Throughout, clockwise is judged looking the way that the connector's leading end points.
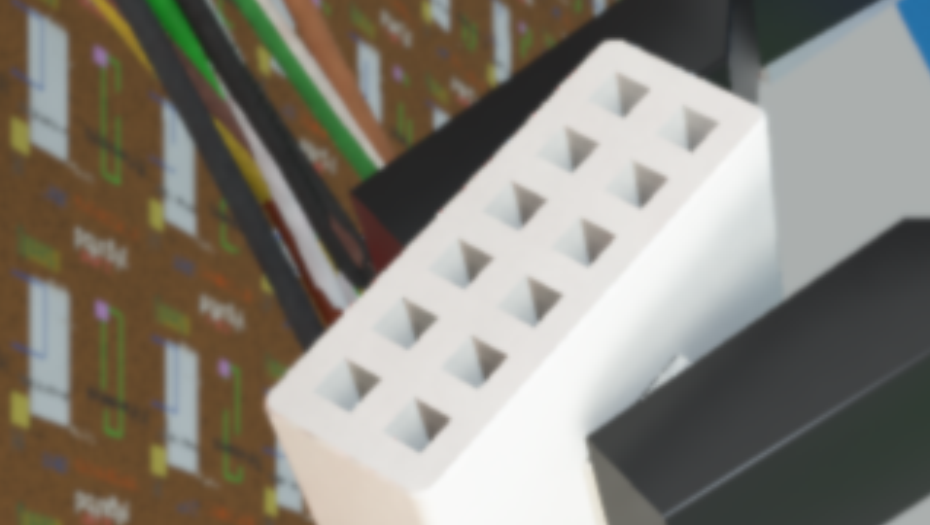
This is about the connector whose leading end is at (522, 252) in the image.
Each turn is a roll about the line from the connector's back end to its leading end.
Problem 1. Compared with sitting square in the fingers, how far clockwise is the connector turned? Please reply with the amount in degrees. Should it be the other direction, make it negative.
16
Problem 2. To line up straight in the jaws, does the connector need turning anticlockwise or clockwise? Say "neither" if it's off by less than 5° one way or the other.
anticlockwise
